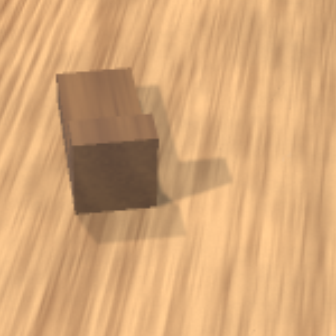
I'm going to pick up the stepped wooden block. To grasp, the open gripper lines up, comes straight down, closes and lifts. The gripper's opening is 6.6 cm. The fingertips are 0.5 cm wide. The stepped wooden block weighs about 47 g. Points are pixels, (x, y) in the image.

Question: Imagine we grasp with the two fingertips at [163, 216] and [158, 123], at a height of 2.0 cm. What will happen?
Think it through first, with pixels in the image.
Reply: Way in: clear.
The fingers overlap it by 2.2 cm from their tips.
They only catch its edge, so the first finger pushes it aside.
Answer: A finger catches its edge, and pushes it aside.
